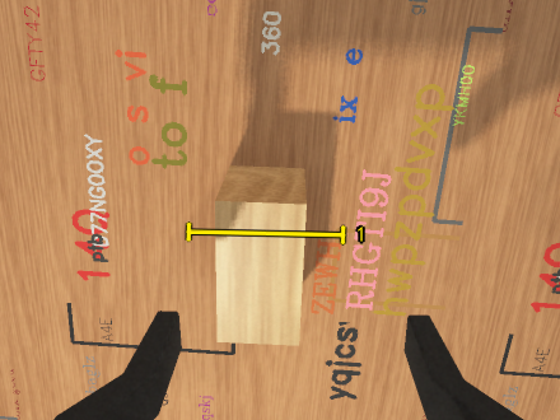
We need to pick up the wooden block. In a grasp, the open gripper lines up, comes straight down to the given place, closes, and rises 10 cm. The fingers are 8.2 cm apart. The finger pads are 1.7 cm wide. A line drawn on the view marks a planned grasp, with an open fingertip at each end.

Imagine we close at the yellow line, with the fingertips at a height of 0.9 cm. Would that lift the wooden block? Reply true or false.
true
